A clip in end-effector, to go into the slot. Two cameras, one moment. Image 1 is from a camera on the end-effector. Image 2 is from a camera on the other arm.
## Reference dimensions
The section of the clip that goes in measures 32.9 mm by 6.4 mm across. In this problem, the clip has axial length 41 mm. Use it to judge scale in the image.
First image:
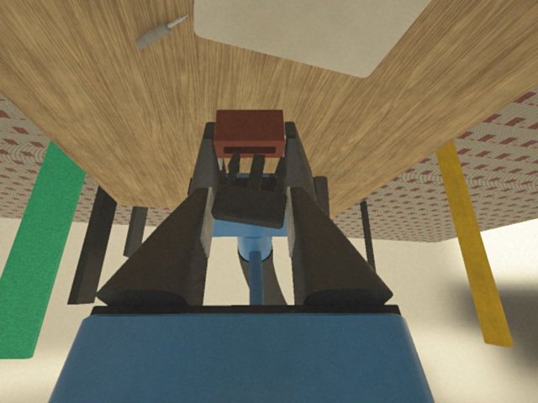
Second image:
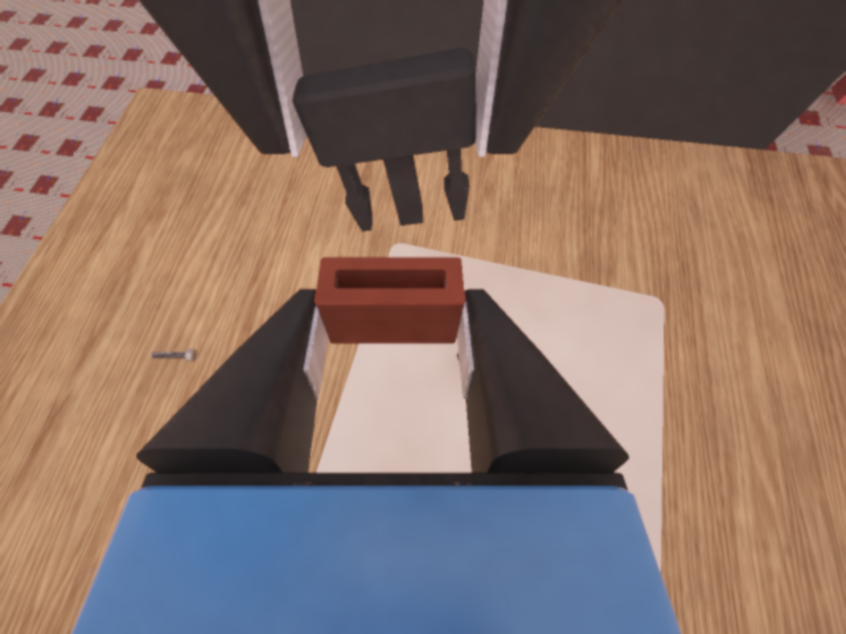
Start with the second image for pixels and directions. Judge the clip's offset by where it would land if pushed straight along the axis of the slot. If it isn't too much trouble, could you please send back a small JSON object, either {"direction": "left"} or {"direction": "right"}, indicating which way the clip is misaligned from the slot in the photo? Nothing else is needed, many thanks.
{"direction": "right"}

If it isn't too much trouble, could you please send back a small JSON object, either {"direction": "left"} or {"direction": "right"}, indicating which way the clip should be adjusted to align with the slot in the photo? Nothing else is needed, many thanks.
{"direction": "left"}

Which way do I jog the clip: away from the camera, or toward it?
toward

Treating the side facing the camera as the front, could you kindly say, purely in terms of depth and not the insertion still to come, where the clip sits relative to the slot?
Behind it

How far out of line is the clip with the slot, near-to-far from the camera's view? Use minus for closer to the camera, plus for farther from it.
+11.0 mm

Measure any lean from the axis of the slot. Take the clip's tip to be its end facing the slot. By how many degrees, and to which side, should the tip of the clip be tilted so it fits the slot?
10° to the left
